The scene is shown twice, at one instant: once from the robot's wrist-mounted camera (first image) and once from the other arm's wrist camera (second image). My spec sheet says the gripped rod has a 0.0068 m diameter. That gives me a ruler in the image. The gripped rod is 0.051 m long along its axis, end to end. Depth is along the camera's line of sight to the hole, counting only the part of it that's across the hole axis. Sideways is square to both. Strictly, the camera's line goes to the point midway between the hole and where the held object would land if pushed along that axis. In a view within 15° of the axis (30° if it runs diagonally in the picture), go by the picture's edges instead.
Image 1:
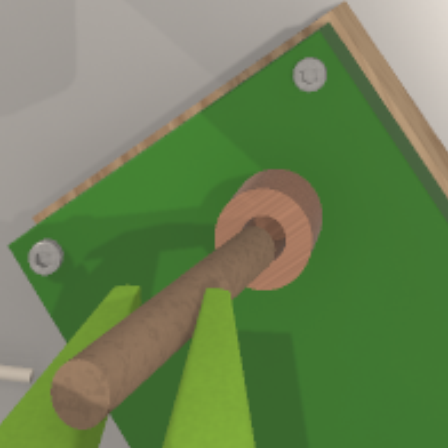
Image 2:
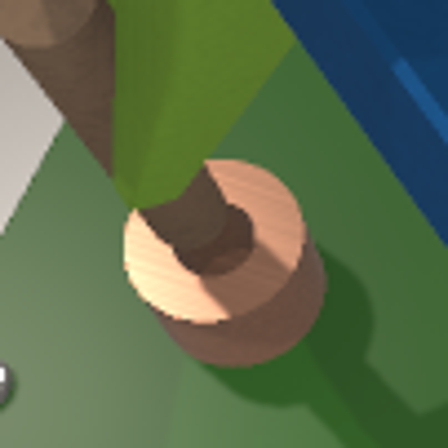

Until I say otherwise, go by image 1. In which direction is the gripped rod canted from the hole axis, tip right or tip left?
right

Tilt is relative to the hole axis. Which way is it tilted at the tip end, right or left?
right

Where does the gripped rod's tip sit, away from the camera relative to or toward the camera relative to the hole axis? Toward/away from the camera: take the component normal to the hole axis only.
toward

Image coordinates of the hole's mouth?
x=263, y=239

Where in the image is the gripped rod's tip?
x=254, y=248

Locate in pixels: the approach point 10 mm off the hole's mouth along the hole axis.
x=250, y=261

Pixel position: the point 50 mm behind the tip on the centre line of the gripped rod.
x=83, y=391

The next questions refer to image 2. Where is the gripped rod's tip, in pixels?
x=188, y=212

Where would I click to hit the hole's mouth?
x=214, y=239

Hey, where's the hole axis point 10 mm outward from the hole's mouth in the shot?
x=189, y=193

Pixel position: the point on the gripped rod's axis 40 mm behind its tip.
x=80, y=55

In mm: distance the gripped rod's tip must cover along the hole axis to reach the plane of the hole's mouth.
7 mm

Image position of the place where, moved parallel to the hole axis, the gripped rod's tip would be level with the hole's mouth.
x=205, y=243

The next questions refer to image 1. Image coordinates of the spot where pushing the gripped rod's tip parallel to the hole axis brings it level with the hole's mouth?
x=263, y=233
